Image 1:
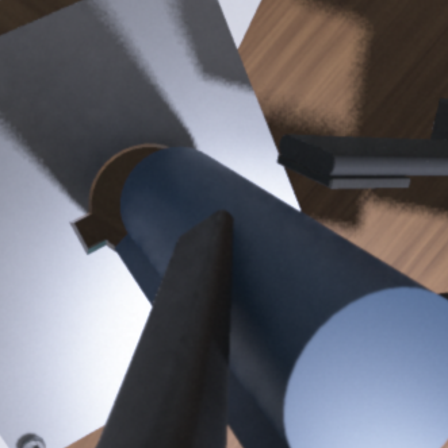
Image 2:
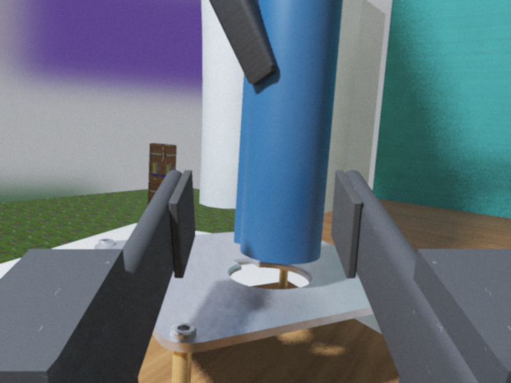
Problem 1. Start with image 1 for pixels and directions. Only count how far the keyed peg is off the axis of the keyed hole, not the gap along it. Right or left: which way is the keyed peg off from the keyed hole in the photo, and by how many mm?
Right, 5.0 mm
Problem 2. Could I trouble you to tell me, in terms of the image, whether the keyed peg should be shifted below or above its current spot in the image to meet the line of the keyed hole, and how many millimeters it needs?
Below, 2.1 mm
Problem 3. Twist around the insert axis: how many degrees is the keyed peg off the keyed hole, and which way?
20°, counterclockwise
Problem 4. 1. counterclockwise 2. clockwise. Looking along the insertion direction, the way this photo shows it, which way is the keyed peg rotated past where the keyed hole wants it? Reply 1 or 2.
1
